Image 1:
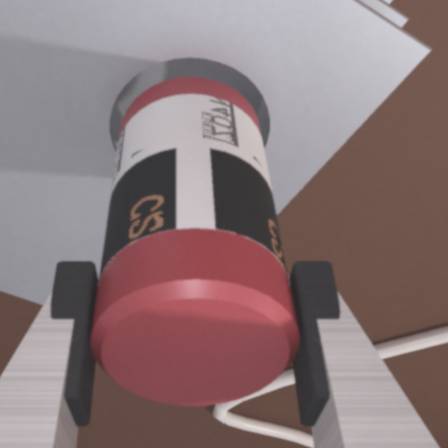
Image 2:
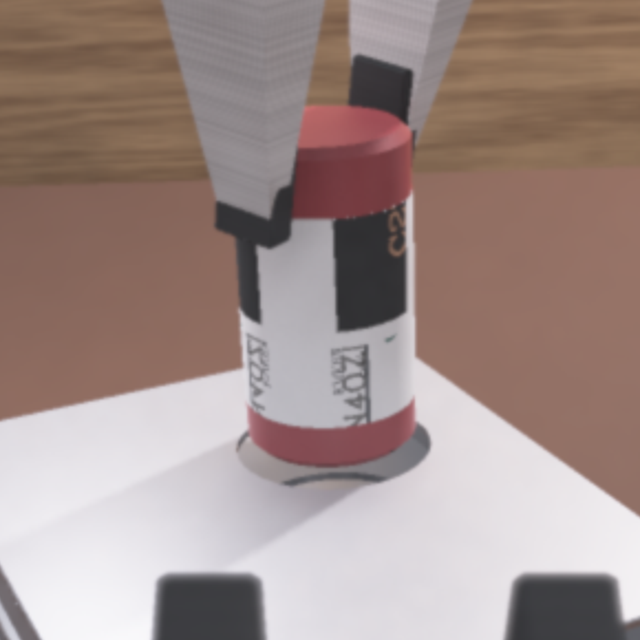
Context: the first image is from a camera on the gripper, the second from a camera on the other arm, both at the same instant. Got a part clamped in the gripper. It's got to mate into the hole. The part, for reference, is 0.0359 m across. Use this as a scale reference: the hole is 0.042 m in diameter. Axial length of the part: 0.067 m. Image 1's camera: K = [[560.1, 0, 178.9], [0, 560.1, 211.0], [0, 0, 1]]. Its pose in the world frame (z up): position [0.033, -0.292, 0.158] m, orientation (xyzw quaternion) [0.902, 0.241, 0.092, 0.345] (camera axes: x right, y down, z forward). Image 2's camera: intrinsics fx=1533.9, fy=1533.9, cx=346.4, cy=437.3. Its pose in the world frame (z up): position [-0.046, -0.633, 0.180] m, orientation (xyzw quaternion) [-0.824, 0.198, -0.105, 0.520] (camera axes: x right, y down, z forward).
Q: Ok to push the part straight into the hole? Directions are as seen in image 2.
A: Yes. It's lined up and straight, so guide it straight in.
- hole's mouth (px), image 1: [189, 131]
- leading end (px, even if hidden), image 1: [189, 135]
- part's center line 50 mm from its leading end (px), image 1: [193, 281]
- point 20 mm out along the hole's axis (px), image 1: [190, 178]
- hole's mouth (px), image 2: [333, 443]
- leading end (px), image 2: [332, 433]
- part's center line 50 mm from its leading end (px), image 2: [323, 209]
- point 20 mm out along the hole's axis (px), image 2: [330, 358]
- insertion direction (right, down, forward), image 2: [0.03, 0.90, 0.44]
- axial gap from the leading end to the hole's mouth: 2 mm
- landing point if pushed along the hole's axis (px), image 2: [332, 443]
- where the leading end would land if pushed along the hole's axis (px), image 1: [189, 130]
